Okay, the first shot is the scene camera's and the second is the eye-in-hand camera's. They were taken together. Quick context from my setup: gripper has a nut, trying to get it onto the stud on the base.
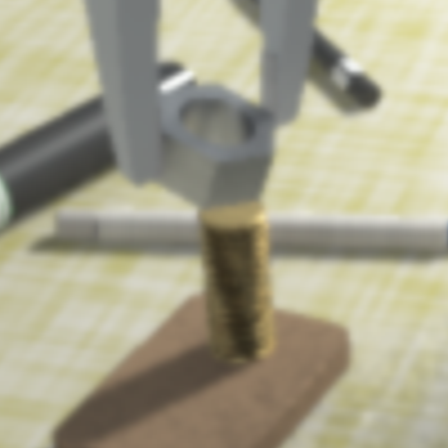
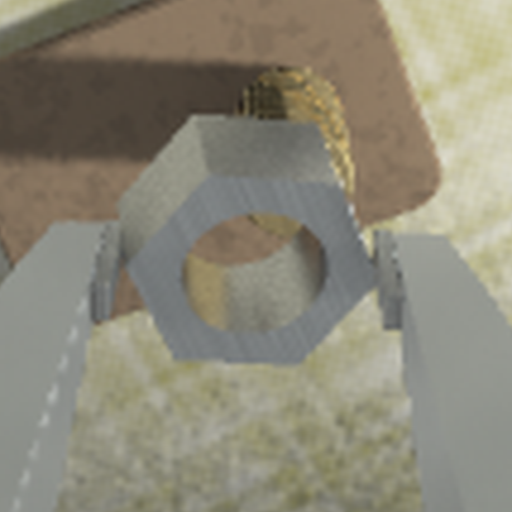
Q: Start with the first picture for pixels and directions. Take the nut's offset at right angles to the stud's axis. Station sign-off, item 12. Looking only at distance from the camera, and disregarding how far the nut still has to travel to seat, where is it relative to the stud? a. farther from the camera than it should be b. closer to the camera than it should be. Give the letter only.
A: b
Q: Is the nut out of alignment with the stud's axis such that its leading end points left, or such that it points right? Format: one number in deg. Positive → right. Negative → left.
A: -17
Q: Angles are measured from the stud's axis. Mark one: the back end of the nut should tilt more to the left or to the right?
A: left
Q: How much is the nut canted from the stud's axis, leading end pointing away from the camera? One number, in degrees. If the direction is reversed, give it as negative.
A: +8
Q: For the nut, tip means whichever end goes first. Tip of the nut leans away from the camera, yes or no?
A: Yes
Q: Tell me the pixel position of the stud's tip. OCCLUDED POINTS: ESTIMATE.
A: [232, 209]
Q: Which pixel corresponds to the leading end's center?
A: [202, 170]
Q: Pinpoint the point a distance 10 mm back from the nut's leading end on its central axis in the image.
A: [213, 134]
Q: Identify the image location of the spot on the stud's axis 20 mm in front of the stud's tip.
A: [226, 130]
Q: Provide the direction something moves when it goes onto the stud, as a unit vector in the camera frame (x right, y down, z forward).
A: [0.01, 0.82, 0.57]
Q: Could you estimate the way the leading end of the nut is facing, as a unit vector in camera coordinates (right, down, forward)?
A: [-0.30, 0.72, 0.62]
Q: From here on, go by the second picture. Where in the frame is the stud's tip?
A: [293, 182]
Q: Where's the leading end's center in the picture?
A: [238, 208]
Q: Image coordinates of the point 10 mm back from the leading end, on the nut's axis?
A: [249, 256]
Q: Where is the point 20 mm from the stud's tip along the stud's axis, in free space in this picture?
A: [297, 228]
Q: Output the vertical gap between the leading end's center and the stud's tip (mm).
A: 12.8 mm
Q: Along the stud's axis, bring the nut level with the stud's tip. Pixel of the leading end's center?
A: [239, 180]
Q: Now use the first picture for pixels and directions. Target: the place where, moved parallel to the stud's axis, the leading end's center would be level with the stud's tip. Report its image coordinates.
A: [207, 220]
